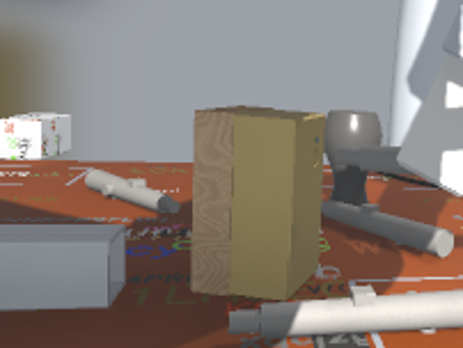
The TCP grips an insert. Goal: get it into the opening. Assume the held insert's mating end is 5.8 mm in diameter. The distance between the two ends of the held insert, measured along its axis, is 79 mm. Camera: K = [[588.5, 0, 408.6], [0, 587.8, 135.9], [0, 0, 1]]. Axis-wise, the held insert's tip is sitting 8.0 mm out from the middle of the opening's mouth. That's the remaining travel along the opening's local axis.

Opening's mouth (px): (315, 157)
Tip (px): (338, 155)
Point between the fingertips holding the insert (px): (435, 174)
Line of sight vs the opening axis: 72 degrees
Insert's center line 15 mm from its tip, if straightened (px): (382, 159)
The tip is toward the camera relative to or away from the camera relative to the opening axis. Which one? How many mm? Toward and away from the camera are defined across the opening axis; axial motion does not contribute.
Can't tell exactly from this view: somewhere between 10.0 mm toward and 1.0 mm away. I'd look again from closer, or from another side.
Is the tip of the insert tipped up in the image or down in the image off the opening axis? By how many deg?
Down, 1 degree
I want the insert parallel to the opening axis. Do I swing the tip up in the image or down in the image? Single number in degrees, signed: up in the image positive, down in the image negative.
1
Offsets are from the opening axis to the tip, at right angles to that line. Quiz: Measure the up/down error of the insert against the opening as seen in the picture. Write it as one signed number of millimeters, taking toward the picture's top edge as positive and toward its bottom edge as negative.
+1.3 mm
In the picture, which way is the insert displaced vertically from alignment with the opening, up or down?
Up
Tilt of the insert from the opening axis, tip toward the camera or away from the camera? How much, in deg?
Hard to tell from this view: somewhere between 13 degrees toward and 17 degrees away. A closer look or another angle would help.
